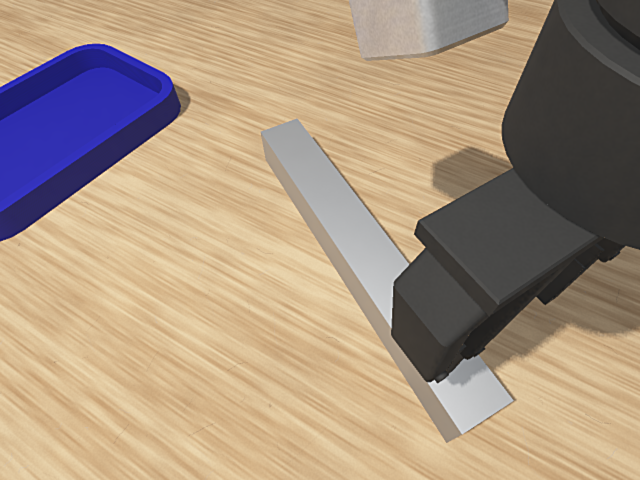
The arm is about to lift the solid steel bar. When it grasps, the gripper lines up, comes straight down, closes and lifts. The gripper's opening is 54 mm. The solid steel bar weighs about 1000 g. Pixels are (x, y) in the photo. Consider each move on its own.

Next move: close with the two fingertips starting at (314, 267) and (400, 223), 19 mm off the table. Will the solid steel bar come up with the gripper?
Yes.

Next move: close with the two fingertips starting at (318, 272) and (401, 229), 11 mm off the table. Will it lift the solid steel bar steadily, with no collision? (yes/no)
yes

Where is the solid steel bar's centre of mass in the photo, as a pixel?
(357, 249)

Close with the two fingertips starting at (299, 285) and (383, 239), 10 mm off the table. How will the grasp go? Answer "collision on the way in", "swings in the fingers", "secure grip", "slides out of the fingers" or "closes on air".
secure grip

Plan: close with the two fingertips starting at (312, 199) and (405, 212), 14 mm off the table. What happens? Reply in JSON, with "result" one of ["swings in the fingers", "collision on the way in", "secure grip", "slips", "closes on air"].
{"result": "collision on the way in"}

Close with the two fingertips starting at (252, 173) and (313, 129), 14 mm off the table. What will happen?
It swings in the fingers, since they grip too far from its center of mass.

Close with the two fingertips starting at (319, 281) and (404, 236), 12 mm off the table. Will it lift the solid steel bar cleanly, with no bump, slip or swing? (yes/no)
yes

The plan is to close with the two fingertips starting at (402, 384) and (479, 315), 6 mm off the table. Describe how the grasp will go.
It swings in the fingers, since they grip too far from its center of mass.

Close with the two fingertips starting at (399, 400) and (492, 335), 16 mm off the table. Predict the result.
It swings in the fingers, since they grip too far from its center of mass.
